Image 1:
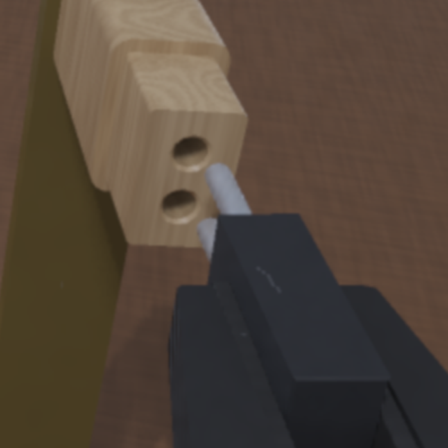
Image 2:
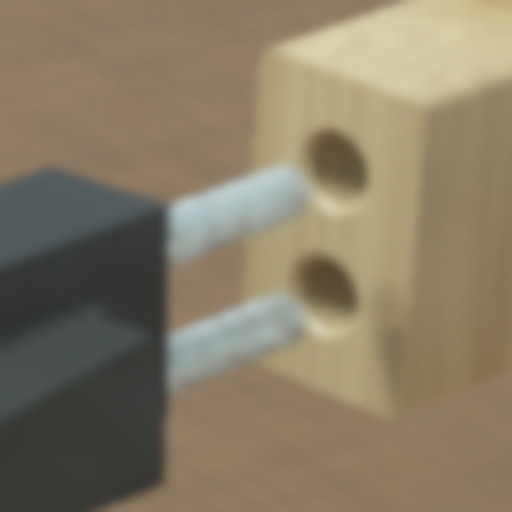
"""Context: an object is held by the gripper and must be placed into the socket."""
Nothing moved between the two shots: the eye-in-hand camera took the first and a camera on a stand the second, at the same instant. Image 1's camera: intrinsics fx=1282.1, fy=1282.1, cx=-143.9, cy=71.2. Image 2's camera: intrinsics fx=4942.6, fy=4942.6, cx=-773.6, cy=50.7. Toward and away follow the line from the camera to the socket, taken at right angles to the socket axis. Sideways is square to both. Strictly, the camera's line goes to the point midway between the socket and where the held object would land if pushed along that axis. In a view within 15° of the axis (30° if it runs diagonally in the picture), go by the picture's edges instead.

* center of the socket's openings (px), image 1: (185, 180)
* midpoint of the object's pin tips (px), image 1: (213, 201)
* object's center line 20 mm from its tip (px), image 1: (259, 301)
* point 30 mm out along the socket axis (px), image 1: (249, 329)
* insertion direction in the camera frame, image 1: [0.00, -0.46, 0.89]
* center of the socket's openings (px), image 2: (329, 233)
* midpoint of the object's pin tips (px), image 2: (287, 256)
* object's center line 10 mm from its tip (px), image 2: (172, 300)
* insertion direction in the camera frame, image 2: [0.79, -0.23, 0.57]
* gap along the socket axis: 6.1 mm
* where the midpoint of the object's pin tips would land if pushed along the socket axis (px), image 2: (355, 230)
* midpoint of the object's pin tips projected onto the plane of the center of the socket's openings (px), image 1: (201, 175)
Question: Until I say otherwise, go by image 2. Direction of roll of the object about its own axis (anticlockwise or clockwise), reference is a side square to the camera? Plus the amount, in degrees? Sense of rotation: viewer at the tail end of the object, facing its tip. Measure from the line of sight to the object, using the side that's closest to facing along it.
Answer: 31 deg clockwise
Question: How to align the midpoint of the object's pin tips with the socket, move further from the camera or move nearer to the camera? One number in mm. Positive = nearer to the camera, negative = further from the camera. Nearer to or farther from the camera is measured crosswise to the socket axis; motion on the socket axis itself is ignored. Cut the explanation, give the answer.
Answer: -2.0
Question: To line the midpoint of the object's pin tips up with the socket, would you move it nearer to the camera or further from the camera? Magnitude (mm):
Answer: 2.0 mm further
